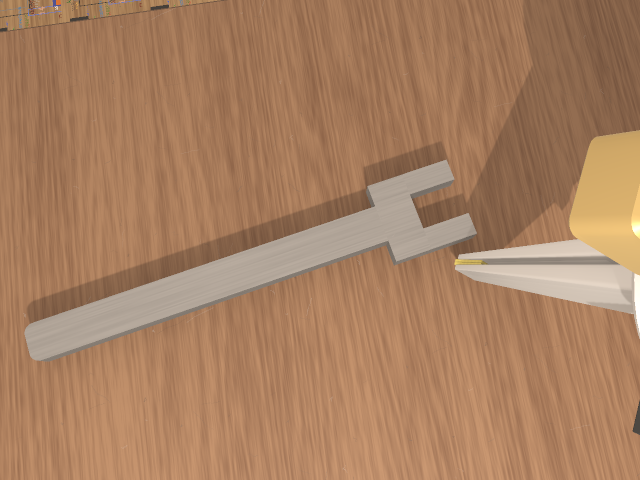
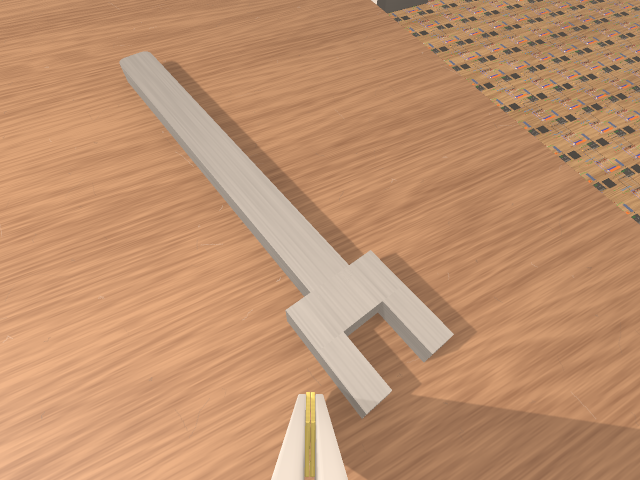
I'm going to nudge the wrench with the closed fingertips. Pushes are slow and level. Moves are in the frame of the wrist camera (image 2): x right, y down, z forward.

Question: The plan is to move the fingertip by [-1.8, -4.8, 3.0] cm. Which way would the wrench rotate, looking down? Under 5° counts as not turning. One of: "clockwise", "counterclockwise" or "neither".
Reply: neither

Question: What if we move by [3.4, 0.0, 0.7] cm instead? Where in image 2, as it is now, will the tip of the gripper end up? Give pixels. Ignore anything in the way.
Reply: [409, 406]

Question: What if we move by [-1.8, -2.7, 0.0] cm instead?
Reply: [254, 332]
